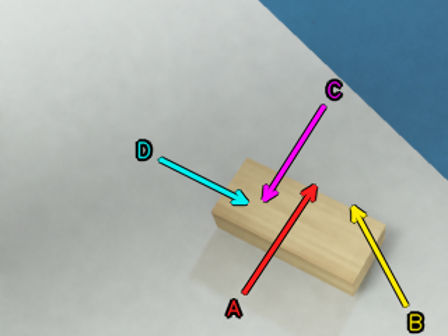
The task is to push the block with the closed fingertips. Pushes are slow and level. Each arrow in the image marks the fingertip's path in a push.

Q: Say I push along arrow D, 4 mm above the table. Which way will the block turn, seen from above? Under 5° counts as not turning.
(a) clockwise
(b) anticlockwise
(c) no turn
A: c
